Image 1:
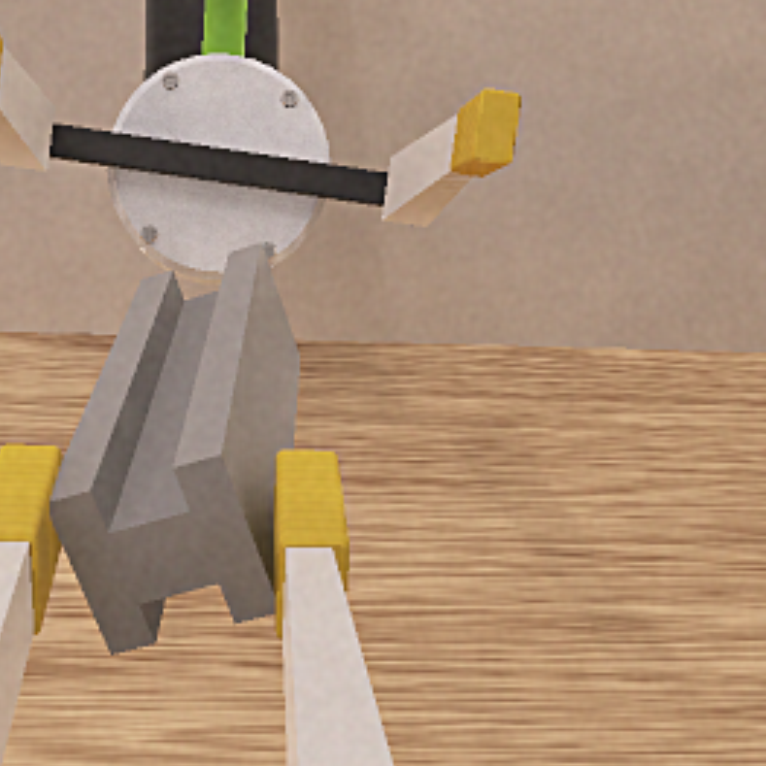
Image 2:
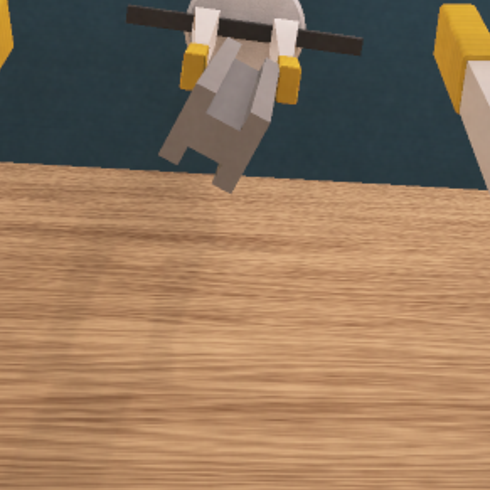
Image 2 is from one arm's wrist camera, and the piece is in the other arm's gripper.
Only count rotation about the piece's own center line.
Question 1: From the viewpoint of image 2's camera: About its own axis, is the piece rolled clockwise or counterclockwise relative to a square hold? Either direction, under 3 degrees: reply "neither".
clockwise

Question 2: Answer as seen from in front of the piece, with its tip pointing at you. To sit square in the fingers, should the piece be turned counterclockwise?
yes

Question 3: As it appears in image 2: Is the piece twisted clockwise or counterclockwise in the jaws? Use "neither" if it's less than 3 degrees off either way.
clockwise

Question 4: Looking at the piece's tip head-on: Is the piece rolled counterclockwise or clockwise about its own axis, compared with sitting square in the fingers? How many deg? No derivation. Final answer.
clockwise, 20 degrees
